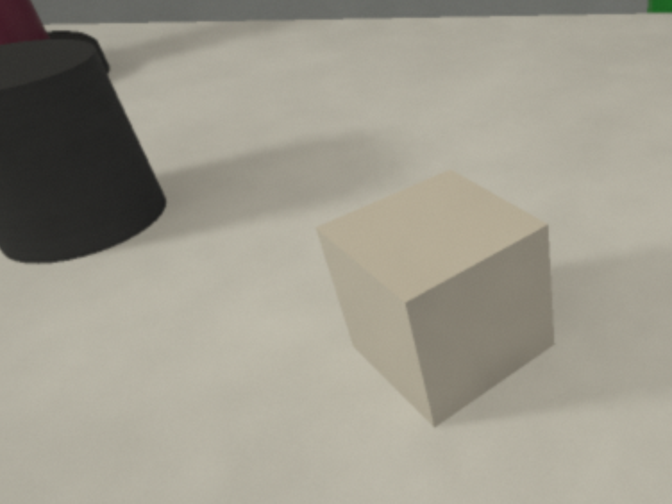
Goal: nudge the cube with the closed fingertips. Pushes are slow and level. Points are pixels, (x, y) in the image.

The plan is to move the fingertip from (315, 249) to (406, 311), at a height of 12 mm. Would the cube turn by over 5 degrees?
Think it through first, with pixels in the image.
In the image, it goes mostly right.
The center of mass is at (443, 290). Projected to the push's height, it's at (448, 316).
The push's line passes below the center of mass.
Pushing right, below the center of mass, turns it counterclockwise.
Answer: Yes.
